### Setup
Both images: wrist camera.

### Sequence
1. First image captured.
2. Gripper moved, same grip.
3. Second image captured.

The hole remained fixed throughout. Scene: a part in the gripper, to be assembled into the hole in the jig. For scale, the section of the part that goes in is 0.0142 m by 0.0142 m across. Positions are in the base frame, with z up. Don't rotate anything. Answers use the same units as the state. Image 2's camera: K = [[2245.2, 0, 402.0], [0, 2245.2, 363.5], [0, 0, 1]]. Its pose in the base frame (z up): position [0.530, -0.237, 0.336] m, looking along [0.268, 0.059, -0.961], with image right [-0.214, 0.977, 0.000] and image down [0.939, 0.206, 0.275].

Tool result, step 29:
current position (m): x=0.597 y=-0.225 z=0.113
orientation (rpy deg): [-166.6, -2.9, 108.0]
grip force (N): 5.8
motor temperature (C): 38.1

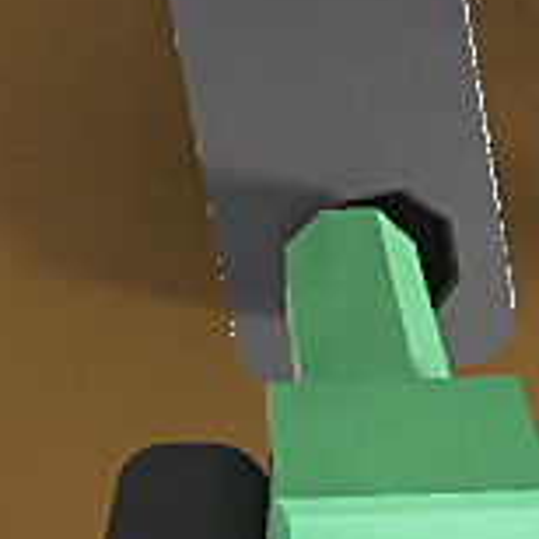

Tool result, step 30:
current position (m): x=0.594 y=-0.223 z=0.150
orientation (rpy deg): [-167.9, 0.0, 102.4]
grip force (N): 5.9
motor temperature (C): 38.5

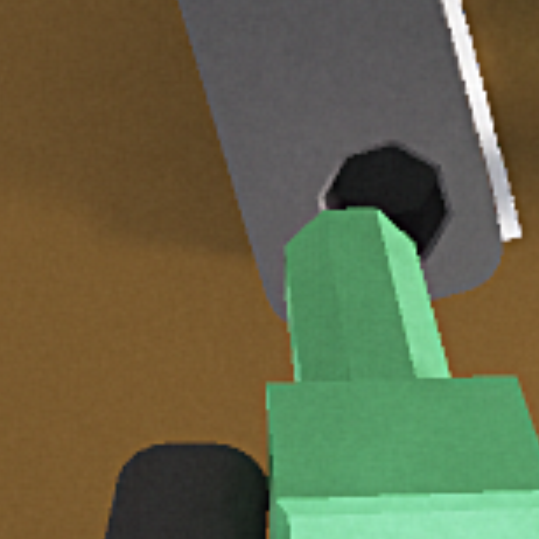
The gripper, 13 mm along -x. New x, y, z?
x=0.581 y=-0.223 z=0.150

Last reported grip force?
5.9 N

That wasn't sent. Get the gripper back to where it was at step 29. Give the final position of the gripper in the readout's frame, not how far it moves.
x=0.597 y=-0.225 z=0.113
